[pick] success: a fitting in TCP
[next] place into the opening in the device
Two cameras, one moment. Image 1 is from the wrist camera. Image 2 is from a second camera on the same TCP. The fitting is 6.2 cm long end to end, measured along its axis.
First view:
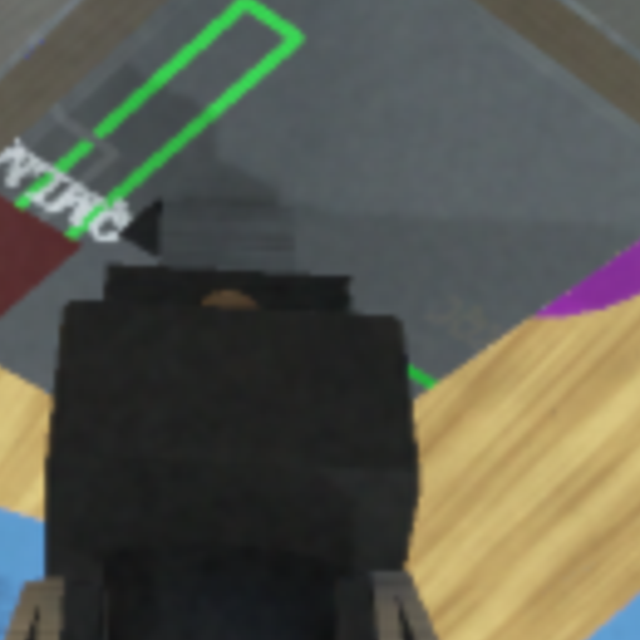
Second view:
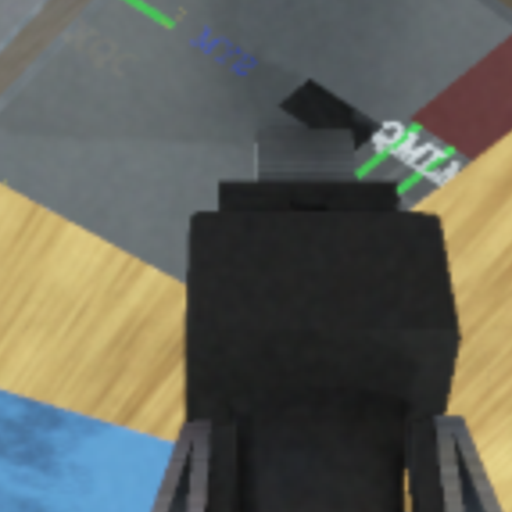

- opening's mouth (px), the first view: (187, 247)
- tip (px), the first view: (225, 224)
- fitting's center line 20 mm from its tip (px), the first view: (225, 401)
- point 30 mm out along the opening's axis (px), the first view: (190, 535)
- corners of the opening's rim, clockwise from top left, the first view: (116, 233), (158, 197), (258, 260), (215, 294)
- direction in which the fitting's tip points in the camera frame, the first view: [0.02, -0.54, 0.84]
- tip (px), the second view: (302, 144)
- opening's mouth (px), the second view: (331, 117)
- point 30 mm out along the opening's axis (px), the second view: (340, 322)
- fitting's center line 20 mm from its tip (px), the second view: (310, 278)
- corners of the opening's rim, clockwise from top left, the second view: (277, 106), (309, 78), (384, 127), (351, 154)
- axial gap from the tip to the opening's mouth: 0.8 mm
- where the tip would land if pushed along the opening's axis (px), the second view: (302, 139)
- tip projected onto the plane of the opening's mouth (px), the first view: (225, 217)
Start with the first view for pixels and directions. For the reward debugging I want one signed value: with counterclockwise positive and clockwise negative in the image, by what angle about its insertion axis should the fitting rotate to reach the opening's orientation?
-38°
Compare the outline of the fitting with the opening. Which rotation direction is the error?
Counterclockwise
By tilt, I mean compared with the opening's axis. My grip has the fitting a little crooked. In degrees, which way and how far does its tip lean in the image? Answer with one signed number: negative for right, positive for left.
-2°
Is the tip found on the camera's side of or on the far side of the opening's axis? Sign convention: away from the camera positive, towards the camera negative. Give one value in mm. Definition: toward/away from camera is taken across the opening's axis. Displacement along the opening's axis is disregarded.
-3.6
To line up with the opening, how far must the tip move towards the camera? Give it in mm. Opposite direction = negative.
-3.6
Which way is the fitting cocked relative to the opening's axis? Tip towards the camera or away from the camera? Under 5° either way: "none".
none
